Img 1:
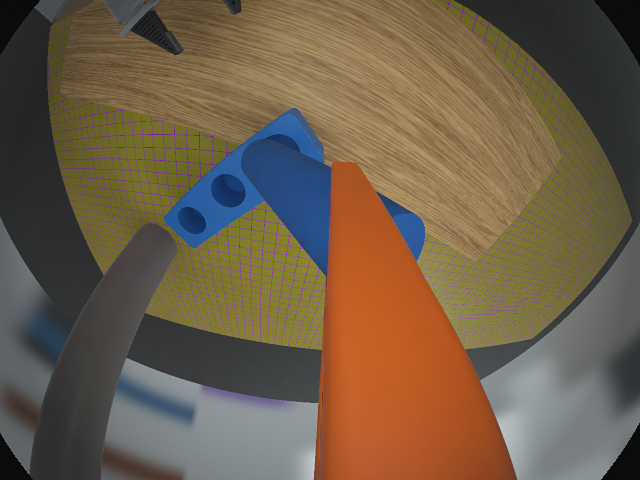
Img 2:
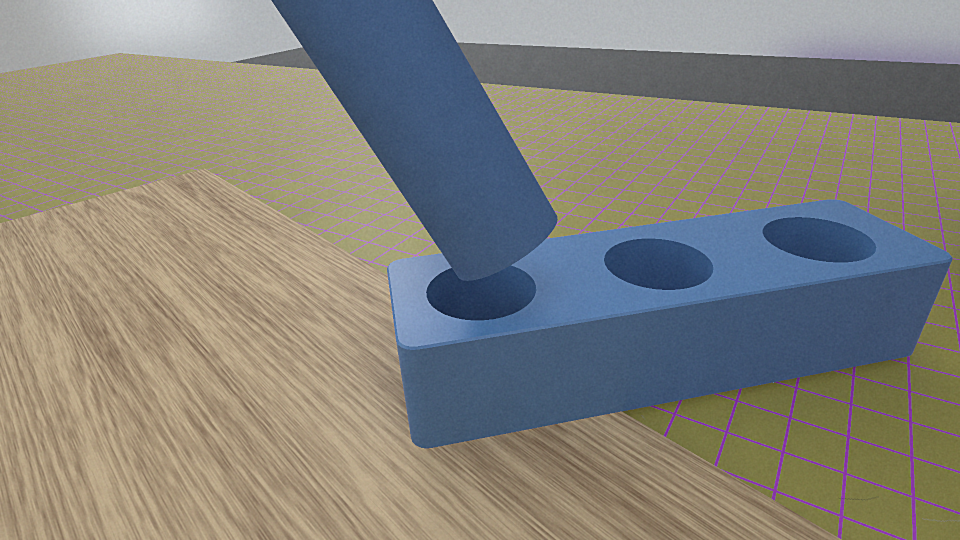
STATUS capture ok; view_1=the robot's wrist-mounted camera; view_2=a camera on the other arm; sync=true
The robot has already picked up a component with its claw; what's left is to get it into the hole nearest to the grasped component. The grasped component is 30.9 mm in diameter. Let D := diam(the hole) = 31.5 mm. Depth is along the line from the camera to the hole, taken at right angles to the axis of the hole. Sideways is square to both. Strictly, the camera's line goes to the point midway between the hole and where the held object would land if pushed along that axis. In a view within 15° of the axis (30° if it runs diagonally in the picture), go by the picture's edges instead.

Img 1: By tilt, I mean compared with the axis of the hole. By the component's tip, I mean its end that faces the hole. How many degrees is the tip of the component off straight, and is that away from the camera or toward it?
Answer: 20°, away from the camera
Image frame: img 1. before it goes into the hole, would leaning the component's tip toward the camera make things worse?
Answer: no
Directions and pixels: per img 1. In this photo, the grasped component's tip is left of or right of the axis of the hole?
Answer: Left
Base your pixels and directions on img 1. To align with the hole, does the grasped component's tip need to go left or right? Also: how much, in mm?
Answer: Right, 7.3 mm
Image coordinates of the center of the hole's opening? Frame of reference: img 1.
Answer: [278, 154]
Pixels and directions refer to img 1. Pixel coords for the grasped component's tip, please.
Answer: [263, 160]
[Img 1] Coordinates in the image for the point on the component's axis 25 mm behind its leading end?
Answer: [274, 170]
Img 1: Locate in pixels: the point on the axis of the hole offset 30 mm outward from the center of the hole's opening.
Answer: [271, 169]
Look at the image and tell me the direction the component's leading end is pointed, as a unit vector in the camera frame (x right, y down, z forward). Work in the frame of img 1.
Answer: [-0.47, -0.52, 0.71]
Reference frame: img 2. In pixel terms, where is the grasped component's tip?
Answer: [506, 244]
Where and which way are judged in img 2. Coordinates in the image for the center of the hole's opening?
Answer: [481, 288]
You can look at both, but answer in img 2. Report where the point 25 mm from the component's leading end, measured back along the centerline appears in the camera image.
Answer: [456, 165]
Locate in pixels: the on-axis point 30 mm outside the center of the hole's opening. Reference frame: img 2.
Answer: [475, 190]
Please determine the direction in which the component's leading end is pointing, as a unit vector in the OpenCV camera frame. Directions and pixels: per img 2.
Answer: [0.52, 0.79, 0.32]
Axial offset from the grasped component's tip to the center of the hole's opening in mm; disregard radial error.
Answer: 15.7 mm
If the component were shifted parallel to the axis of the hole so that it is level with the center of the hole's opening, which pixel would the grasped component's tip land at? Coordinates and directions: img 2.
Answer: [507, 294]
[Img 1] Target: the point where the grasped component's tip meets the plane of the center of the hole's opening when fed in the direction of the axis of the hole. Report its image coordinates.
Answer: [267, 153]
